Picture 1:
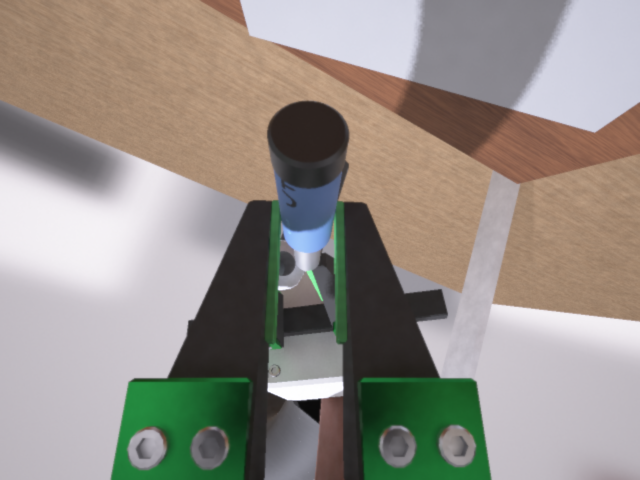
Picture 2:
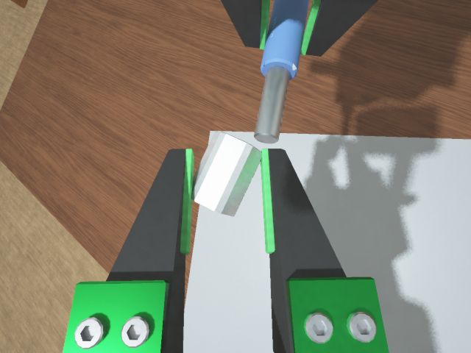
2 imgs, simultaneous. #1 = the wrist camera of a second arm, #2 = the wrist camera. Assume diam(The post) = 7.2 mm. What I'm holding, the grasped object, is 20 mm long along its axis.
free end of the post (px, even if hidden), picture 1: [307, 259]
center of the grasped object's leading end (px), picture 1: [283, 263]
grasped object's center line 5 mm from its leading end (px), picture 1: [280, 265]
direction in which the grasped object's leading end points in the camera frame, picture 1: [0.29, -0.16, -0.94]
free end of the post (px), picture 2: [265, 139]
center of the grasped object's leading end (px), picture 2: [239, 142]
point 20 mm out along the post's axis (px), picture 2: [253, 207]
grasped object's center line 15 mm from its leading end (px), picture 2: [217, 189]
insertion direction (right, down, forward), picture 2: [0.20, -0.96, 0.21]
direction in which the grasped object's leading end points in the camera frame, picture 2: [0.43, -0.90, 0.00]
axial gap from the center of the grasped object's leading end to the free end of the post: 2 mm
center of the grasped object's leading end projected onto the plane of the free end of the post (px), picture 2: [241, 134]
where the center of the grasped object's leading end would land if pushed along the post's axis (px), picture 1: [282, 261]
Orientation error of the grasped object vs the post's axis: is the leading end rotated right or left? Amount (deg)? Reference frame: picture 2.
right, 14 degrees
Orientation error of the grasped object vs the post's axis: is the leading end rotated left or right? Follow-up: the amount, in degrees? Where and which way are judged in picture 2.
right, 14 degrees
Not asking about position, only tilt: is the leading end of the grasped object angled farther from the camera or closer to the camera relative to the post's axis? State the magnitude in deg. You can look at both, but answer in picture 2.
closer, 12 degrees
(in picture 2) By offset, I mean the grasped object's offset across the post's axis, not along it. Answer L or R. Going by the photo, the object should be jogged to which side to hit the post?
R
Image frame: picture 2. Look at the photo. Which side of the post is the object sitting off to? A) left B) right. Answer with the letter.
A
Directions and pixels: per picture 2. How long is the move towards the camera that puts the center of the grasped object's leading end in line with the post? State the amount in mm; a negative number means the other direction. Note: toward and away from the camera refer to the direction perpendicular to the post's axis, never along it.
0
